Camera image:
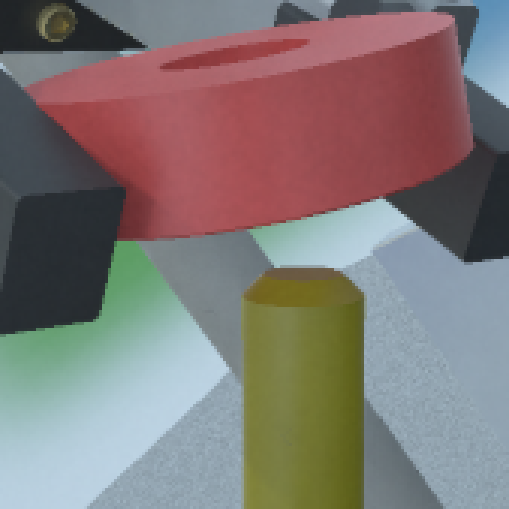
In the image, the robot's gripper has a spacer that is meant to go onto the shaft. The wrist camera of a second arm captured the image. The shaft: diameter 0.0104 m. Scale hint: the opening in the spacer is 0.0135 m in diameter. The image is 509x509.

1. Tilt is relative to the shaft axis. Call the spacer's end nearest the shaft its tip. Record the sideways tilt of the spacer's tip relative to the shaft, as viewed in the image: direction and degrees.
Right, 10°

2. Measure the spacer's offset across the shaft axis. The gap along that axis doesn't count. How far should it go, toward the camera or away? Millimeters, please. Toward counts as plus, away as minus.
+8 mm

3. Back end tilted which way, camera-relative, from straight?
Toward the camera.

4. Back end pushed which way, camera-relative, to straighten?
Away from the camera.

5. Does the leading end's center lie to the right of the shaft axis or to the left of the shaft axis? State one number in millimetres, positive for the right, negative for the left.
-4
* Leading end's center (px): (257, 178)
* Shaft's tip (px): (303, 273)
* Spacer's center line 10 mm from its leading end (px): (237, 68)
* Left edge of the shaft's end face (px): (263, 273)
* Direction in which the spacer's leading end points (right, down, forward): [0.17, 0.97, 0.17]
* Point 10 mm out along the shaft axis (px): (303, 154)
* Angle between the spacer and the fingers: 65°
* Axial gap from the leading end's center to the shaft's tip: 7 mm
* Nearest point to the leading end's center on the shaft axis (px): (303, 190)
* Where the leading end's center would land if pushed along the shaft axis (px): (257, 256)
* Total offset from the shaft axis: 9 mm
